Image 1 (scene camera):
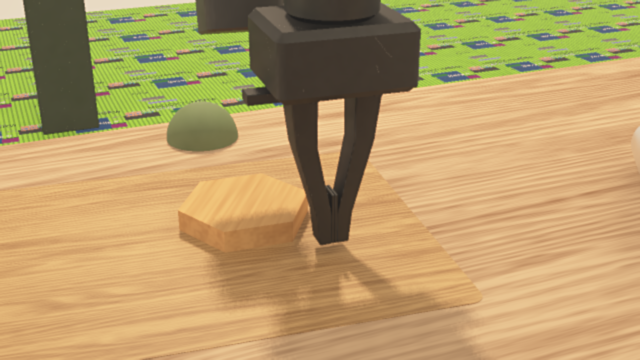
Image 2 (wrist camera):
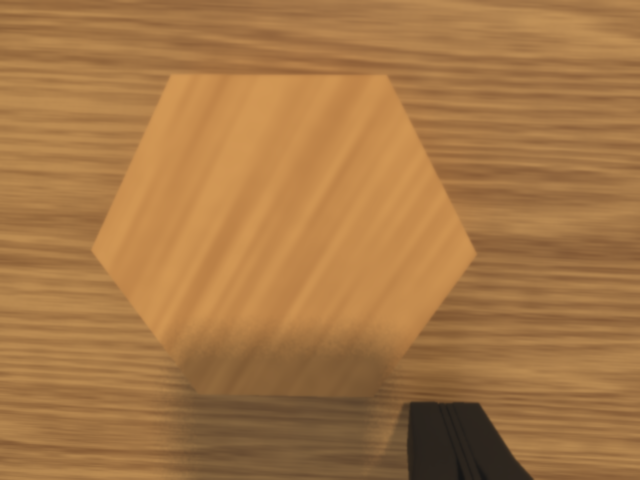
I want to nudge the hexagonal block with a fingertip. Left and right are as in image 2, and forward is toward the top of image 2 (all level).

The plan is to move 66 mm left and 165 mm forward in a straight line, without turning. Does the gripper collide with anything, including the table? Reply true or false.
true
